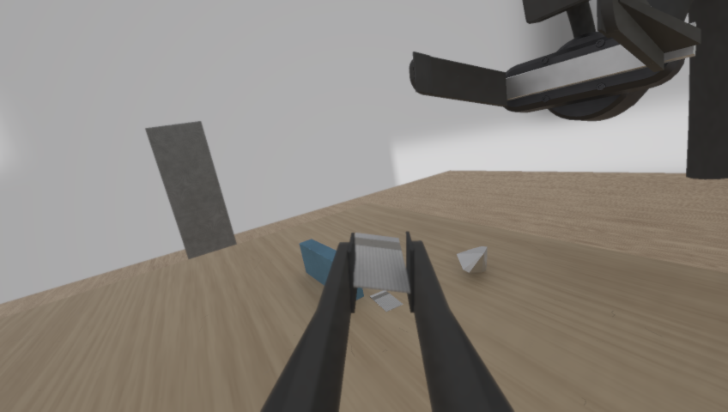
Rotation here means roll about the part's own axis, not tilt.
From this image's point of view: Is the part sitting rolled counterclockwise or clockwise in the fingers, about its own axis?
Clockwise
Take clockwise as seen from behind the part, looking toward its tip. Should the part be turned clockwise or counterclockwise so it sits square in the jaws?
Counterclockwise
